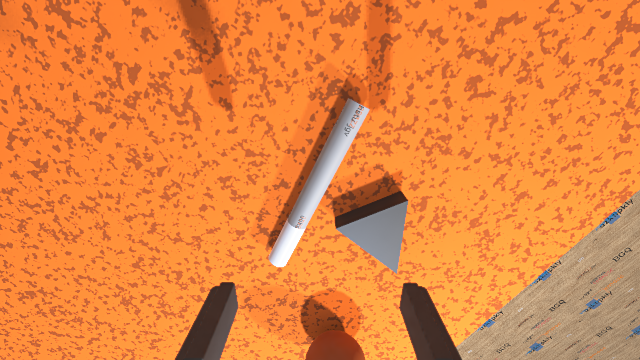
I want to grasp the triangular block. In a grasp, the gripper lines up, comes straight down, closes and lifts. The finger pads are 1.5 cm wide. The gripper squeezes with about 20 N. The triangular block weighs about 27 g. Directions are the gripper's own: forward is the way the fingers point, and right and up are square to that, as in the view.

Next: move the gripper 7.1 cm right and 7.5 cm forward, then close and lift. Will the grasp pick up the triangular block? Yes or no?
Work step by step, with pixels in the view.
Open fingertips: (356, 219) and (462, 219)
Their height above the table: 0.9 cm
Way in: a finger hits the triangular block at (356, 233).
Answer: No

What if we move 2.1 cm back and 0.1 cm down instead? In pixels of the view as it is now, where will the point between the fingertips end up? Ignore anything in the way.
(318, 334)

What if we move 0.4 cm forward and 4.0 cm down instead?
(318, 342)

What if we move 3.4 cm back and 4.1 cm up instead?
(319, 282)

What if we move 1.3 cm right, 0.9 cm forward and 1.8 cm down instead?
(341, 306)

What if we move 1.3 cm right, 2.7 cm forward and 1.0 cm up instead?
(340, 246)

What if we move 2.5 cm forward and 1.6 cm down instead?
(319, 282)

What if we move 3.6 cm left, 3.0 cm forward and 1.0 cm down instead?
(262, 268)
